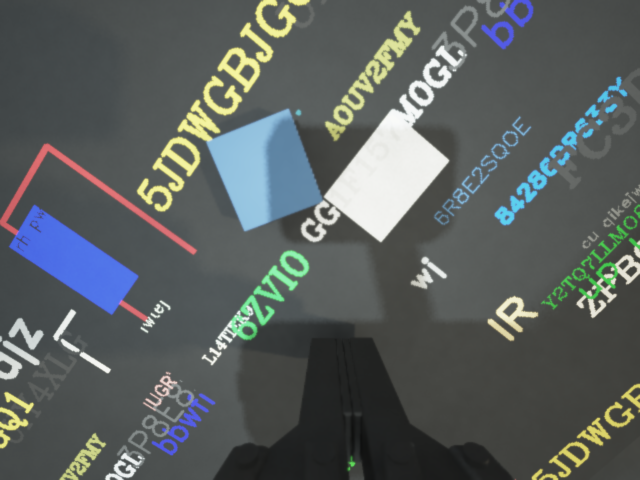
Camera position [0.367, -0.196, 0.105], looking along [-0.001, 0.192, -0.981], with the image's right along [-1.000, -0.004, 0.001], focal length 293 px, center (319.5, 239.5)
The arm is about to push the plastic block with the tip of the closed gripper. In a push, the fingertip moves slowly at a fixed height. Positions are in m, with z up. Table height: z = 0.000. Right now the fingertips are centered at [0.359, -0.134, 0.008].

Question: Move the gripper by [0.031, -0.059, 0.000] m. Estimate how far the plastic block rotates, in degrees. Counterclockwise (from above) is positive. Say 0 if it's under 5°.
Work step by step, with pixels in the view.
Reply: The push goes from [341, 355] to [249, 191].
In the view, it goes mostly up.
The center of mass is at [269, 173].
The push's line passes left of the center of mass.
Pushing up, left of the center of mass, turns it clockwise.
Answer: -20
